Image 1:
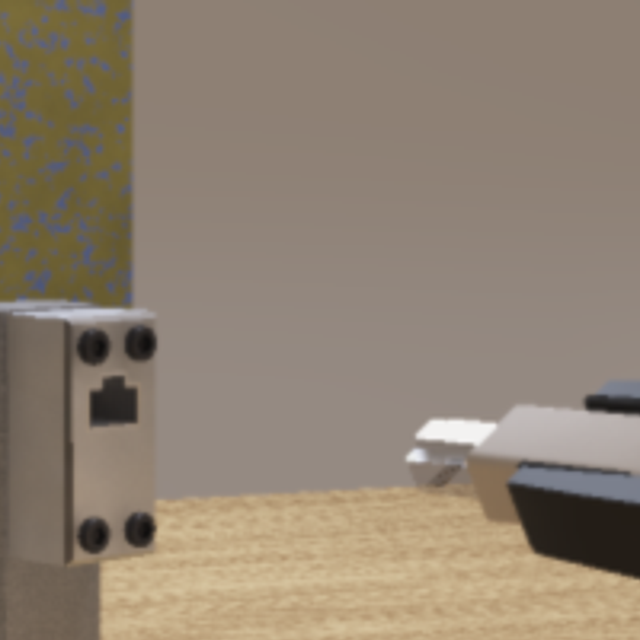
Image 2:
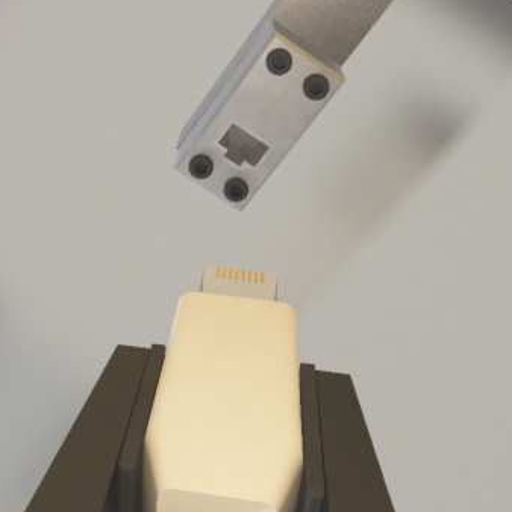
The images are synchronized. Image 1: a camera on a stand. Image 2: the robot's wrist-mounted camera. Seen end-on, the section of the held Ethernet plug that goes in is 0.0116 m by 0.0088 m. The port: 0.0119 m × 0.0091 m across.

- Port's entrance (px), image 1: x=113, y=406
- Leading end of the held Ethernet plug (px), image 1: x=432, y=455
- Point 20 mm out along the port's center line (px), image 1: x=186, y=414
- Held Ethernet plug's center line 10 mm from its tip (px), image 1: x=479, y=460
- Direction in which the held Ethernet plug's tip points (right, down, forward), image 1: [-0.64, -0.16, 0.75]
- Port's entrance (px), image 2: x=243, y=145
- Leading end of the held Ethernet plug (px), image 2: x=239, y=286
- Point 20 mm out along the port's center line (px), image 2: x=242, y=173
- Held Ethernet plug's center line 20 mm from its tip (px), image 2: x=231, y=358
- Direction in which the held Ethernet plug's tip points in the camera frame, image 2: [0.14, -0.33, 0.93]
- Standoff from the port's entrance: 78 mm
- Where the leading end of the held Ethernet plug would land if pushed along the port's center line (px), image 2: x=245, y=133
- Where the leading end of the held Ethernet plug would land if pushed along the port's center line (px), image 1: x=120, y=422
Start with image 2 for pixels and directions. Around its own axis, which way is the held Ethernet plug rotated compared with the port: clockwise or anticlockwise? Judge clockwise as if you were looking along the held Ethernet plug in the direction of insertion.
Anticlockwise
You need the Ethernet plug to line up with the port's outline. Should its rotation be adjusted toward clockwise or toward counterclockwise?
It should be adjusted toward clockwise.
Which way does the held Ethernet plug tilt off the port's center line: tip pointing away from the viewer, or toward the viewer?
Away
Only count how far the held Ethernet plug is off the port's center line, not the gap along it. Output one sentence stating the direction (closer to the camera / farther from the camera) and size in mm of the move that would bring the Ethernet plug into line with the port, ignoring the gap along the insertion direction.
Move it 3 mm farther from the camera.
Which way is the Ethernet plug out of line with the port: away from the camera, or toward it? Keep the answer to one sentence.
It is out of line toward the camera.
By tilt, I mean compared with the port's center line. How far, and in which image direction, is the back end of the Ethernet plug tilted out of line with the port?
2° to the left
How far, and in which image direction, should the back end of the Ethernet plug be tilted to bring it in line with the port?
2° to the right
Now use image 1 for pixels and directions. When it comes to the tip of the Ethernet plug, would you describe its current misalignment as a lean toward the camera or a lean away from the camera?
Toward
